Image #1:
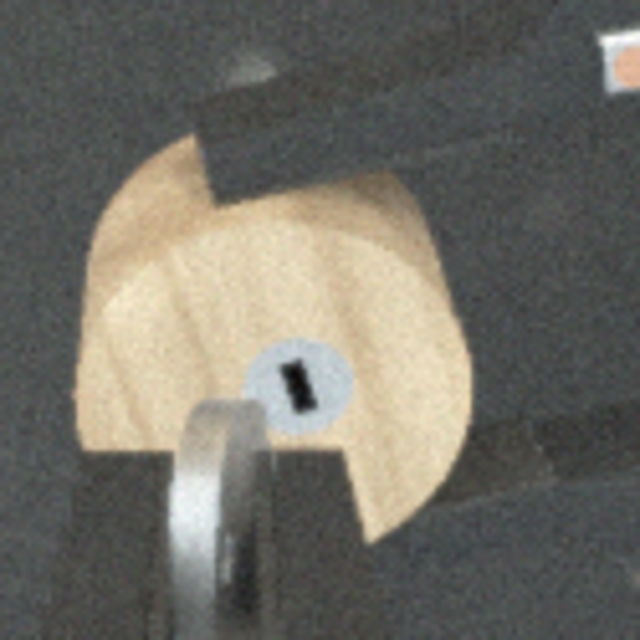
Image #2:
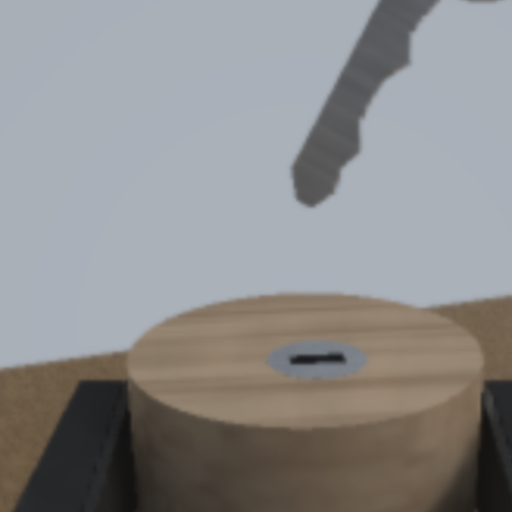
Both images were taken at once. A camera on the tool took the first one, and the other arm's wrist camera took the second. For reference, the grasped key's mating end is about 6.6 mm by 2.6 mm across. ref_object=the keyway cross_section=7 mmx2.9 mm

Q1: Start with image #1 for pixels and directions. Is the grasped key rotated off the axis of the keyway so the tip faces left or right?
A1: right
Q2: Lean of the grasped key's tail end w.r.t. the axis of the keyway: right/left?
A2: left
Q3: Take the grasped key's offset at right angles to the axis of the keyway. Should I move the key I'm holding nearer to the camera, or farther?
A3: I should move it nearer.
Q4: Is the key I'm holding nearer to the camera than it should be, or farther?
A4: It's farther than it should be.
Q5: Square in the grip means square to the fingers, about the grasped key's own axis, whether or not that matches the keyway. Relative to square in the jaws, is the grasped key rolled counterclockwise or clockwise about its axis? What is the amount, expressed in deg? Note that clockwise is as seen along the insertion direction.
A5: clockwise, 3°
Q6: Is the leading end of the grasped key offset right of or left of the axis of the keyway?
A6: left
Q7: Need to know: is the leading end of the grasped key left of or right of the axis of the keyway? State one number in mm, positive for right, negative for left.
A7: -1.2
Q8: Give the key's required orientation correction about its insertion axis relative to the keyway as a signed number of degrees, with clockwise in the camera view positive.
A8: -18°
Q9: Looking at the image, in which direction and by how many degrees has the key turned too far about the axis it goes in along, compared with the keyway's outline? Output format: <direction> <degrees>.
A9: clockwise 18
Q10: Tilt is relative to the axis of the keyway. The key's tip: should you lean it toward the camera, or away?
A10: toward
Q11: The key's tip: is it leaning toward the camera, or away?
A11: away
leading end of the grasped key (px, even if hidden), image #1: [300, 492]
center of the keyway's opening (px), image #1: [298, 387]
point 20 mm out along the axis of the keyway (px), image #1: [310, 481]
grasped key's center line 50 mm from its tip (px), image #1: [199, 559]
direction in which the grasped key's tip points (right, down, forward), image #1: [0.19, -0.05, 0.98]
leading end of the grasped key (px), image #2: [304, 203]
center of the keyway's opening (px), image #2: [317, 359]
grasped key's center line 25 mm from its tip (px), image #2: [406, 12]
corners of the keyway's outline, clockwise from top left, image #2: [288, 356], [343, 353], [346, 362], [291, 365]
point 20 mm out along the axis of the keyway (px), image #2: [316, 203]
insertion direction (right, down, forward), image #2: [0.01, 0.93, 0.36]
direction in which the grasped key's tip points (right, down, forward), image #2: [-0.47, 0.86, 0.19]
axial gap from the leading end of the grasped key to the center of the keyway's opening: 19.7 mm
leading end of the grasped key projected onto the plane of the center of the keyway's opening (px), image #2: [306, 355]
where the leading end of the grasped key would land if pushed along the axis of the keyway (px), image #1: [289, 399]
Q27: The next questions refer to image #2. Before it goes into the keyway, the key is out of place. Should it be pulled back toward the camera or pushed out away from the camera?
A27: Pulled back
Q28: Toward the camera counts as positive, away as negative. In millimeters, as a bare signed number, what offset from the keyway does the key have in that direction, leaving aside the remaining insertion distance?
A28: -1.3
